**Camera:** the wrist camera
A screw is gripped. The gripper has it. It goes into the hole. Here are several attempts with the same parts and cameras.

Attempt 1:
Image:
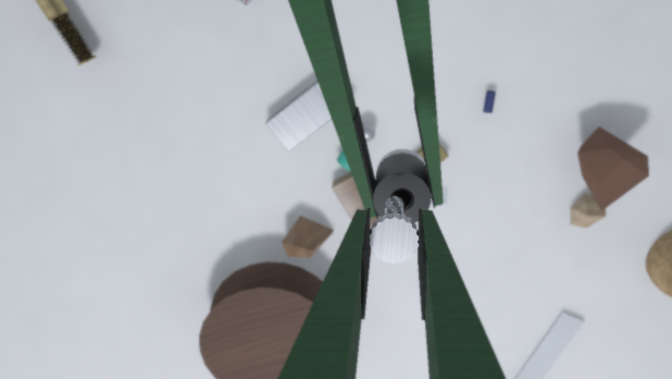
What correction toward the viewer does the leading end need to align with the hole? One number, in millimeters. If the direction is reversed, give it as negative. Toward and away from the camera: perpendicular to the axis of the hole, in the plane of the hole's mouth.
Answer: -2
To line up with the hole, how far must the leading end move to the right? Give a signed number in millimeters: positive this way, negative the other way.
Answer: 3
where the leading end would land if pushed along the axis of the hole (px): [394, 192]

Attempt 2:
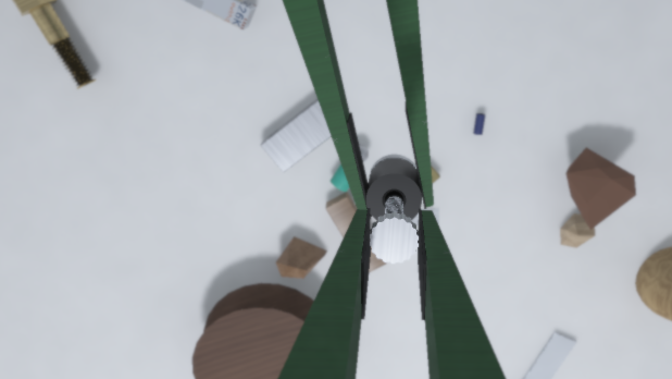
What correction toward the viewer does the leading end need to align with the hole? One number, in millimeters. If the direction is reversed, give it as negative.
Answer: -5
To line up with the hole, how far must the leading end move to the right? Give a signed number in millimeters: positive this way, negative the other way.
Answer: 0
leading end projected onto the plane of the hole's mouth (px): [394, 187]

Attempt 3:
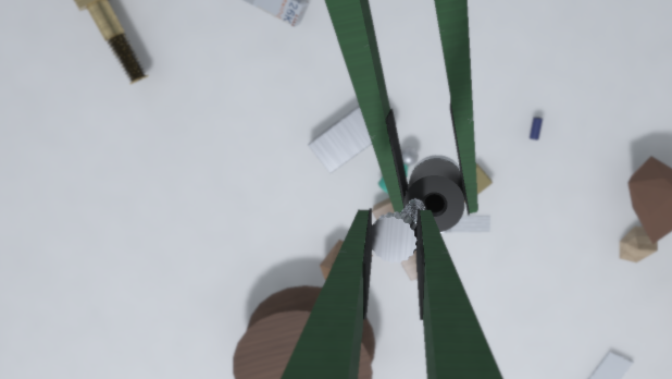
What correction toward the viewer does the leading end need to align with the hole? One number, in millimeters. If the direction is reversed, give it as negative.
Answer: 2
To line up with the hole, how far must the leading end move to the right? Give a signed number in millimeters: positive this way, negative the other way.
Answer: 6
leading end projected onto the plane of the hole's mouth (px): [416, 206]

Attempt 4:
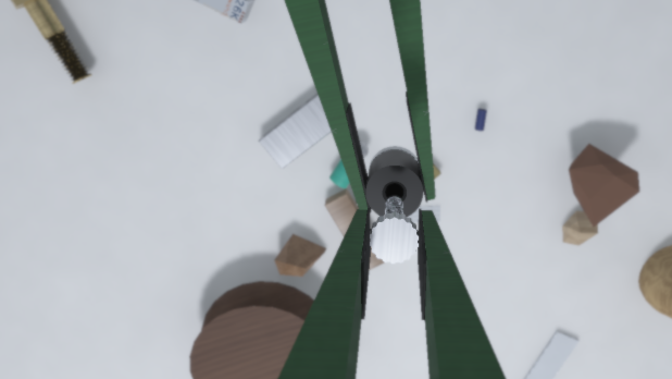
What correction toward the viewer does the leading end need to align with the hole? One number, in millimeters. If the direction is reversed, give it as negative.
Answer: 0
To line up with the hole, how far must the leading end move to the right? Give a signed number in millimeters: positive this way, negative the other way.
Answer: 0
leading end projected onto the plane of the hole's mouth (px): [394, 193]

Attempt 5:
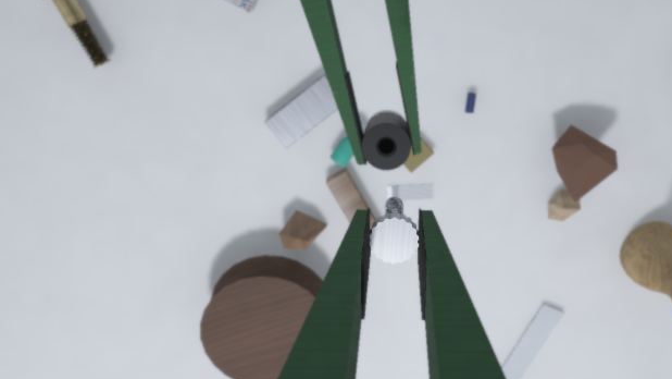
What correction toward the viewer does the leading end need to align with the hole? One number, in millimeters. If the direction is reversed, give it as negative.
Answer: 4
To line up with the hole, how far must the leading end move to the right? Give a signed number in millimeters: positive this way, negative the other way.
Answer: -4
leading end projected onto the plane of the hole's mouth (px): [395, 157]
